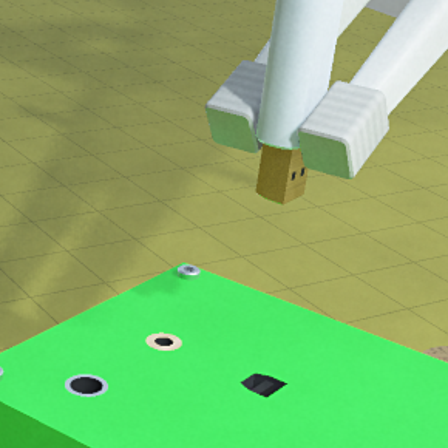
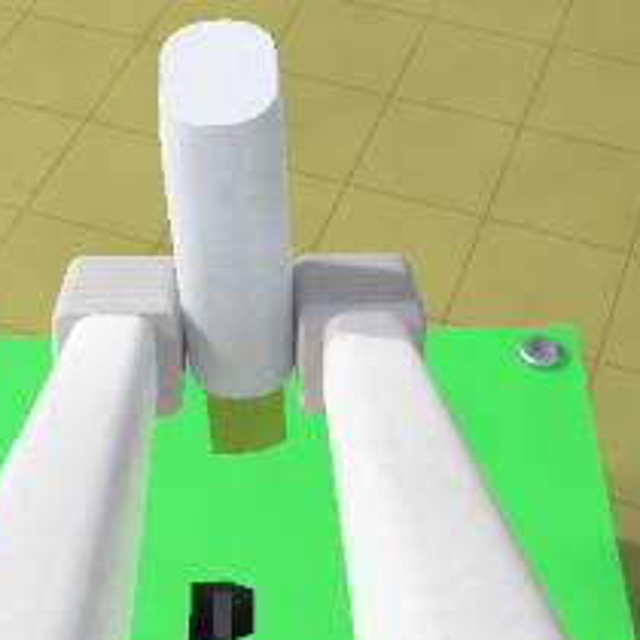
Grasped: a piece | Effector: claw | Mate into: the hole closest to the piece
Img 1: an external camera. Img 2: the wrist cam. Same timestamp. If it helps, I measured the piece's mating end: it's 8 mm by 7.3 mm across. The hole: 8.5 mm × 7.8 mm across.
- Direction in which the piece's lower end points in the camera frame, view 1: [-0.08, 0.86, 0.51]
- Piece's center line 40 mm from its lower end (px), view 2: [222, 119]

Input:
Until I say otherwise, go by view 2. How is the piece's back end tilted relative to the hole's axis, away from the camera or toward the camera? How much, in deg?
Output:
0 degrees
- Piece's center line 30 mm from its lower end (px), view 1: [302, 47]
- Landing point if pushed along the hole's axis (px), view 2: [258, 636]
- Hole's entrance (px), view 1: [262, 384]
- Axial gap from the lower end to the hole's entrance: 41.2 mm

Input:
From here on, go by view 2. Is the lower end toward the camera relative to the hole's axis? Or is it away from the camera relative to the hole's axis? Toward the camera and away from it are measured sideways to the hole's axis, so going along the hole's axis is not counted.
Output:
Toward

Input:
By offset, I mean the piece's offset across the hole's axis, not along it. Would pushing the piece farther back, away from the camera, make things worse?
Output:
No
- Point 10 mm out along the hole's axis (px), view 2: [218, 565]
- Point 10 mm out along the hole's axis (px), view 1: [268, 343]
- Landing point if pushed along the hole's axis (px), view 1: [253, 371]
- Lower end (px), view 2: [249, 422]
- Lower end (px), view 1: [278, 195]
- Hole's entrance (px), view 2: [222, 611]

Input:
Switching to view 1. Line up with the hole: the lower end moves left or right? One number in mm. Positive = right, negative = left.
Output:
2.2
